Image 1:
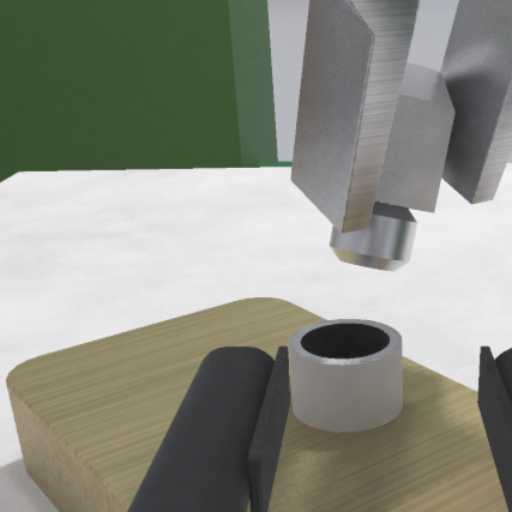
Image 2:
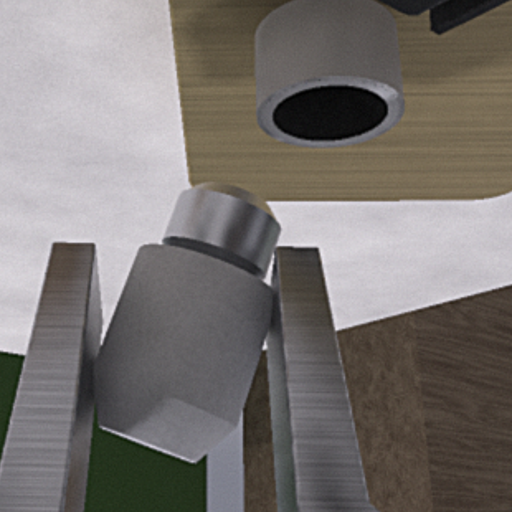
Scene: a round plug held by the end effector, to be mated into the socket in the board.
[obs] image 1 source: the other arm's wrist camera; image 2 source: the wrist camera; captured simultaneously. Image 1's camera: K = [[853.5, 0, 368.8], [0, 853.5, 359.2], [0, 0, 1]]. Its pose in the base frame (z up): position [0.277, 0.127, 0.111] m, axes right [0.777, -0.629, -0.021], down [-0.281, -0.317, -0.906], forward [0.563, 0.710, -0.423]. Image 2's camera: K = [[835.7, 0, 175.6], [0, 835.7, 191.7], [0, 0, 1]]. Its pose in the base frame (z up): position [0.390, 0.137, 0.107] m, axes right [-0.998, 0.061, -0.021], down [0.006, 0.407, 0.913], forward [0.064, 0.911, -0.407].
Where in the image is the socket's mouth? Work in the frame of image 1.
x=345, y=340
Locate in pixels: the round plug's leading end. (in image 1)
x=367, y=265
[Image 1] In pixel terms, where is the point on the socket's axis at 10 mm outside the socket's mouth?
x=343, y=294
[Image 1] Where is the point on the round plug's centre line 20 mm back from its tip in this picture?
x=384, y=174
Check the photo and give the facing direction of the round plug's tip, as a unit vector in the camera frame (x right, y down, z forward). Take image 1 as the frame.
[-0.19, 0.97, 0.17]
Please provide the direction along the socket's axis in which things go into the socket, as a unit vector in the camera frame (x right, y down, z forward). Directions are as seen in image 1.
[0.02, 0.91, 0.42]
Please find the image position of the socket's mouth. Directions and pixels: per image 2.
x=329, y=114
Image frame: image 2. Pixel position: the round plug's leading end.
x=234, y=199
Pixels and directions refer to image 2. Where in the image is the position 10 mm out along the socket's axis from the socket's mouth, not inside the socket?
x=333, y=170
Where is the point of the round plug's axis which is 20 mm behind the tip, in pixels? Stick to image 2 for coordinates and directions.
x=195, y=308
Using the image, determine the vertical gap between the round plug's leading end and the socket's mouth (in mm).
9.8 mm
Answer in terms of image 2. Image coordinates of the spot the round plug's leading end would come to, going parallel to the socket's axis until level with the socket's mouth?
x=234, y=147
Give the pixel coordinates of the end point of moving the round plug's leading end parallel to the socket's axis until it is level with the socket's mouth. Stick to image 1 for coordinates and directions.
x=368, y=307
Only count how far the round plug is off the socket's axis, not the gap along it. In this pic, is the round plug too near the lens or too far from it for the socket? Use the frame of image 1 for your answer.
Too far
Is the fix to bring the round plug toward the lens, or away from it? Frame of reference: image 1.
Toward the lens, 18.4 mm.
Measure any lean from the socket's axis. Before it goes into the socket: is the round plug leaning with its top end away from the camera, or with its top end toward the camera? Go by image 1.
away
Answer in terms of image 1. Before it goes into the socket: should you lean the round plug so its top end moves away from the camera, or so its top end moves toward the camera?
toward
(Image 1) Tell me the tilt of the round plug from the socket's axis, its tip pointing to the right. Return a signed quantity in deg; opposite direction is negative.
-12.6
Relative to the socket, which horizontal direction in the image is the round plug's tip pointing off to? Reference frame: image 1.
Left
